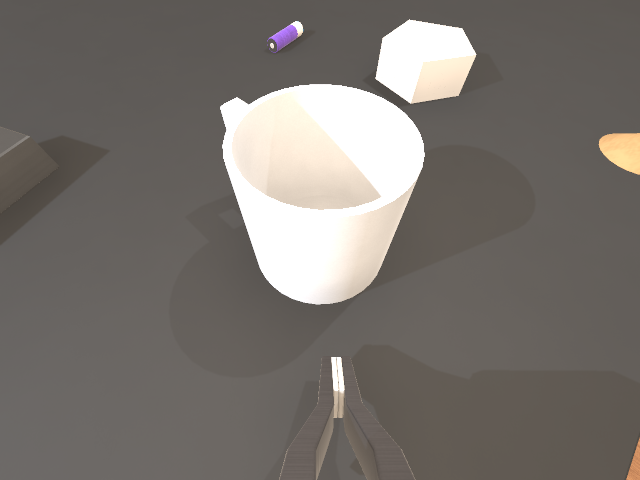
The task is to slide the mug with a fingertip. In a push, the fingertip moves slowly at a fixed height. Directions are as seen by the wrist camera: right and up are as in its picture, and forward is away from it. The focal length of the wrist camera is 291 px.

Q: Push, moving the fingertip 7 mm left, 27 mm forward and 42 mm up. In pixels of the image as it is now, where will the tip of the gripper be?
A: [319, 273]

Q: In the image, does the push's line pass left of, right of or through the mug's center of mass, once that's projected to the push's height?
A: Through it

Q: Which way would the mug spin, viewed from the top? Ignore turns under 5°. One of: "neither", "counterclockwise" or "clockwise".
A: neither
